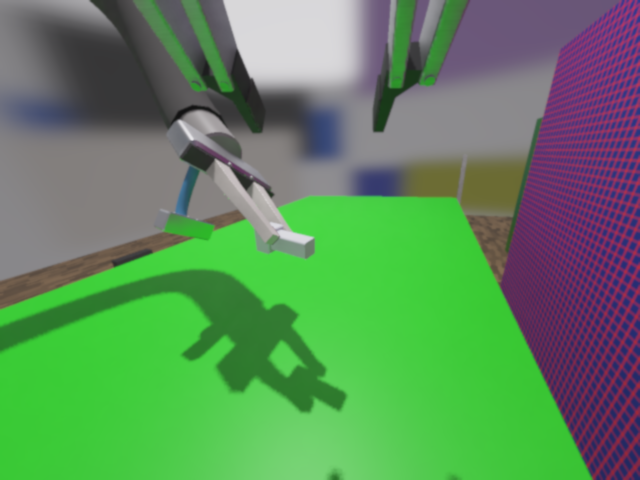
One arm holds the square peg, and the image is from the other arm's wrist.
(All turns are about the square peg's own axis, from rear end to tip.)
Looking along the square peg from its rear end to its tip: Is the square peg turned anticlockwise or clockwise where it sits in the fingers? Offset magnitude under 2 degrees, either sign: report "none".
Clockwise
